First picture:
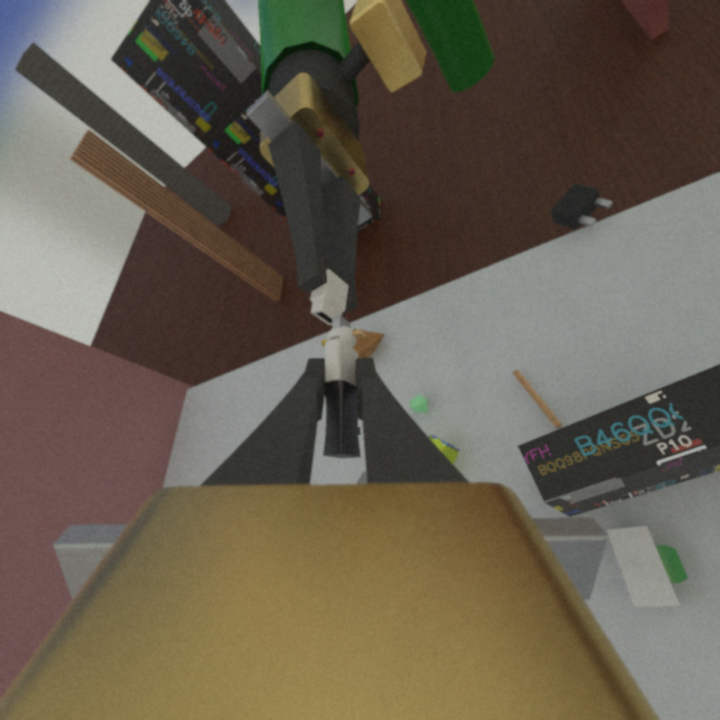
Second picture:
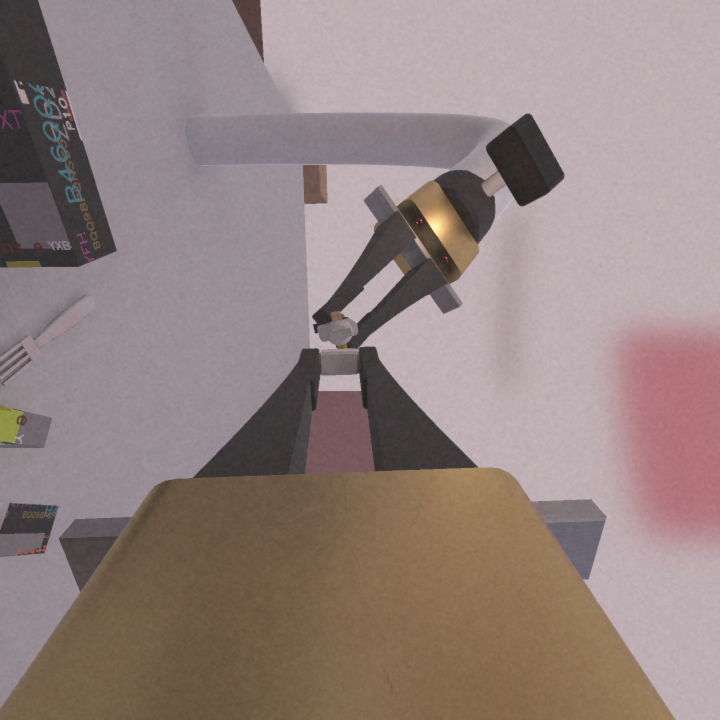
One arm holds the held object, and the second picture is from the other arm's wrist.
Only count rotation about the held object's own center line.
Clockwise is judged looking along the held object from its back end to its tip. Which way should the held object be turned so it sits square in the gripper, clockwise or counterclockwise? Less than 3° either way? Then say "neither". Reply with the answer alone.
clockwise
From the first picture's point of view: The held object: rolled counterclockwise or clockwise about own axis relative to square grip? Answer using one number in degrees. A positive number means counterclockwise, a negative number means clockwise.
+27
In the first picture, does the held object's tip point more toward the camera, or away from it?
away
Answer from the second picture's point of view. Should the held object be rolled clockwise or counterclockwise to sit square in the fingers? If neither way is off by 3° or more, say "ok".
counterclockwise
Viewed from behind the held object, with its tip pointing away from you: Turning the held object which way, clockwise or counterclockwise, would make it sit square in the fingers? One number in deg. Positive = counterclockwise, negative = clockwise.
-27
